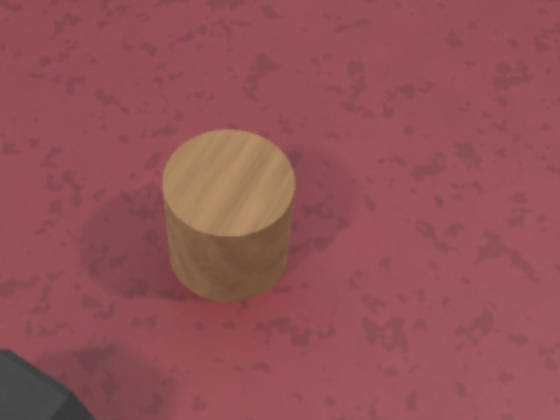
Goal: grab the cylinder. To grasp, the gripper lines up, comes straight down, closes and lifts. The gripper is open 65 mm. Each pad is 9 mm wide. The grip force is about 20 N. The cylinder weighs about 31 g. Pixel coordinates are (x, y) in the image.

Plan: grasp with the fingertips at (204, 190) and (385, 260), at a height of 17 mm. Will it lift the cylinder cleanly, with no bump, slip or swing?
No.
